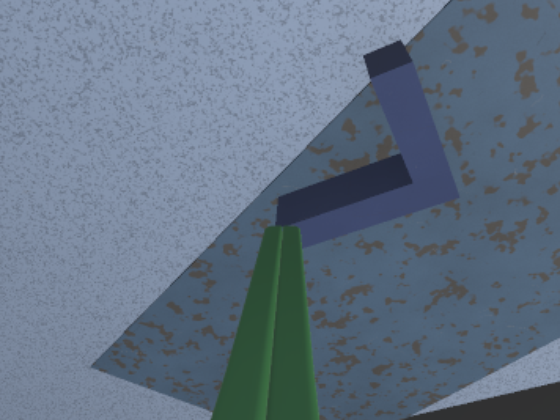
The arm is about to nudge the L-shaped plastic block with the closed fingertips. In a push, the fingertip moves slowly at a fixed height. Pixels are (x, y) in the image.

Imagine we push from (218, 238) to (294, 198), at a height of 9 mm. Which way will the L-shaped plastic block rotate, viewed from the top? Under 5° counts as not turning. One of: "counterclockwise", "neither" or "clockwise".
neither
